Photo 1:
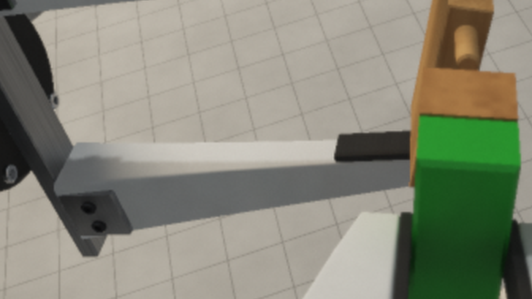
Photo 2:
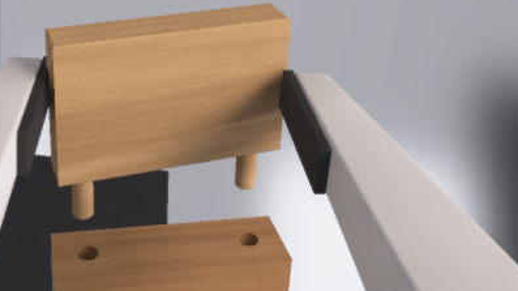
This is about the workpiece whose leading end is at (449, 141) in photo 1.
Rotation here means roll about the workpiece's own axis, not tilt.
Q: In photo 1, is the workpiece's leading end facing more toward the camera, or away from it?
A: toward
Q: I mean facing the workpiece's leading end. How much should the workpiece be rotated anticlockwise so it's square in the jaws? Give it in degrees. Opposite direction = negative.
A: 17
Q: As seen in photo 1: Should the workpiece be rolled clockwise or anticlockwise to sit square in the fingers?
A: anticlockwise
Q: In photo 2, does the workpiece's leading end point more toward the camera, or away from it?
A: away
